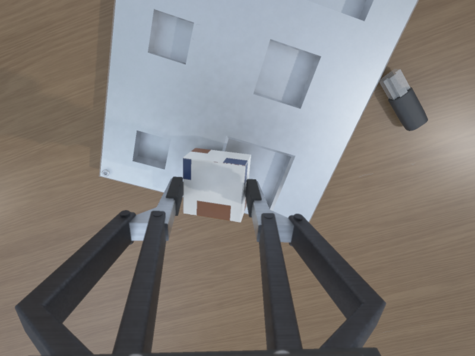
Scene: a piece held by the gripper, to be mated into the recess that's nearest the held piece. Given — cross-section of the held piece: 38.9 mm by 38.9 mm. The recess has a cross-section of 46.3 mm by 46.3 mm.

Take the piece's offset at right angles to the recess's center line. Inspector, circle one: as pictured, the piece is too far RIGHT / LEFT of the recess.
Left
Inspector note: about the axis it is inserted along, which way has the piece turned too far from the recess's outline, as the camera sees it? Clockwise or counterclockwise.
counterclockwise
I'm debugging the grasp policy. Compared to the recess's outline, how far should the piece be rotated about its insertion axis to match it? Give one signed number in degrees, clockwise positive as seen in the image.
12.9°
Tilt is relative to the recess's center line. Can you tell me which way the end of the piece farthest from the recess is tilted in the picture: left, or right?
Left
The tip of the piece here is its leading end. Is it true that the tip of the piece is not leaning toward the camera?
Yes
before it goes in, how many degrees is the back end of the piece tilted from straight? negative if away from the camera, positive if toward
+3.2°
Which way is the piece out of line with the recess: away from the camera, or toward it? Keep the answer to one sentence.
It is out of line toward the camera.
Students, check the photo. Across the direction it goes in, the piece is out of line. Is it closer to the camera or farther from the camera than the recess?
Closer
